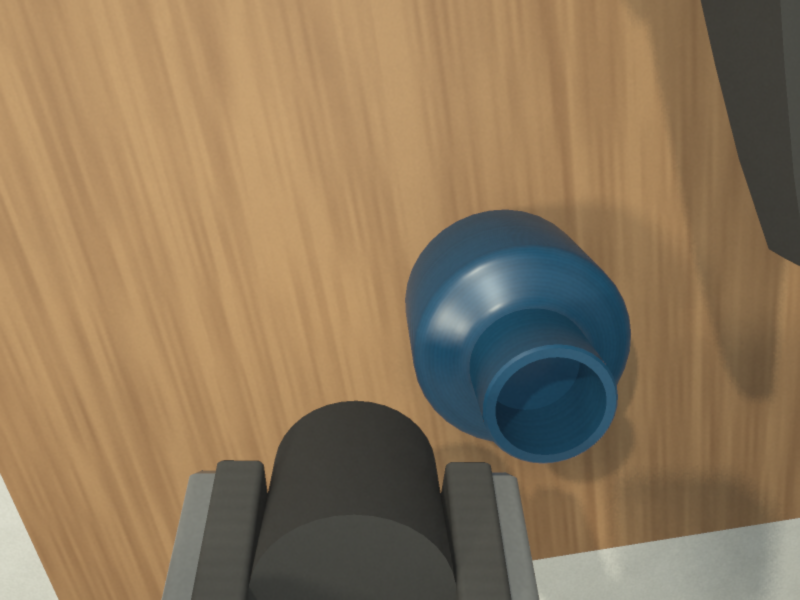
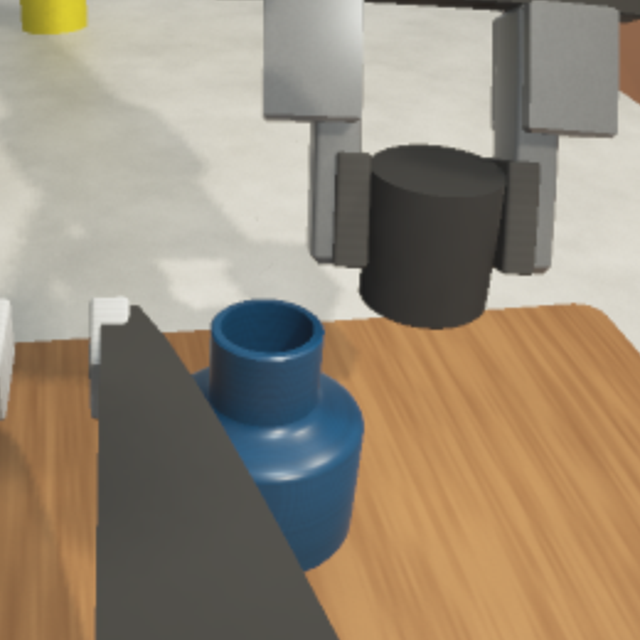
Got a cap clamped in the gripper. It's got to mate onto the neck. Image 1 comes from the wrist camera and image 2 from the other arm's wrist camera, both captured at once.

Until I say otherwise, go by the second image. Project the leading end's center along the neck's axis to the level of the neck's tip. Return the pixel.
(421, 303)
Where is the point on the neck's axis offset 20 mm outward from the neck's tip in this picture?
(271, 243)
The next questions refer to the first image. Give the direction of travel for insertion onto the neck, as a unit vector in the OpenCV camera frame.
[-0.04, -0.38, 0.93]
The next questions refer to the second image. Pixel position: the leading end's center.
(422, 295)
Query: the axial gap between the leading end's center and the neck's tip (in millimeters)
2.1
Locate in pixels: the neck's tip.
(267, 326)
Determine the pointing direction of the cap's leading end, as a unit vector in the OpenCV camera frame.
[0.04, 0.86, 0.52]
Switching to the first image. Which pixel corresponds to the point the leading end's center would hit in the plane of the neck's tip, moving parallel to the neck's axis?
(355, 463)
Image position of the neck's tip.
(551, 407)
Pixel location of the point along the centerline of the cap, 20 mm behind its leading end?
(353, 546)
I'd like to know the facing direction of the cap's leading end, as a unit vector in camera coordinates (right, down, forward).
[-0.04, -0.38, 0.92]
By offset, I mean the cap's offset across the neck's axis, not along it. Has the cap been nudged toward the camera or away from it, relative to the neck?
Away from it
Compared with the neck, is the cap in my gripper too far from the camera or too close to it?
It's too far from the camera.
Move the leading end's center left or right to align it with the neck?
right
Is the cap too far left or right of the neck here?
left
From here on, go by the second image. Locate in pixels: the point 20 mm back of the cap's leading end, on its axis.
(432, 215)
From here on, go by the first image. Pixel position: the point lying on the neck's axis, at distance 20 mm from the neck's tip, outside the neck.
(583, 472)
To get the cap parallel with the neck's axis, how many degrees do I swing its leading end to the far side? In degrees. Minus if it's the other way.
0
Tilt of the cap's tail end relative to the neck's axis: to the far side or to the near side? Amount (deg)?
0°
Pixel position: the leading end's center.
(355, 470)
